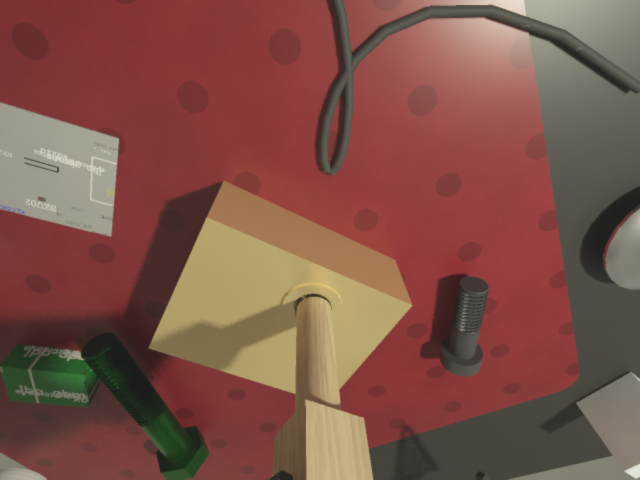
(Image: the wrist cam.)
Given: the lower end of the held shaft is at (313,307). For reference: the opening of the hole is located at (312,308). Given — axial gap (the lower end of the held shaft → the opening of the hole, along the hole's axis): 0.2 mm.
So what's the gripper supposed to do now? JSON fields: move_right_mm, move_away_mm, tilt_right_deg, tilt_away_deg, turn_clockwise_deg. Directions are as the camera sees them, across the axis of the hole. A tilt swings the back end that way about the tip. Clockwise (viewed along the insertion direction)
{"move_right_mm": -0.8, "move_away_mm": 0.9, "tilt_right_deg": 0, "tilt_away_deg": 0, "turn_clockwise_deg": 0}

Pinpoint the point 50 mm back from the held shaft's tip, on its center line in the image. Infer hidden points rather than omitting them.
(317,403)

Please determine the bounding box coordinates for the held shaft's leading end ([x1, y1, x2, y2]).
[301, 297, 326, 316]

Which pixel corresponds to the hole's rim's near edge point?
(311,294)

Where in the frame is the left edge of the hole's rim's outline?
(294,309)

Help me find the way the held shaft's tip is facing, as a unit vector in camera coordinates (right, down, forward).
[-0.04, -0.52, 0.85]

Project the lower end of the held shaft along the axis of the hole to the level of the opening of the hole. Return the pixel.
(313,307)
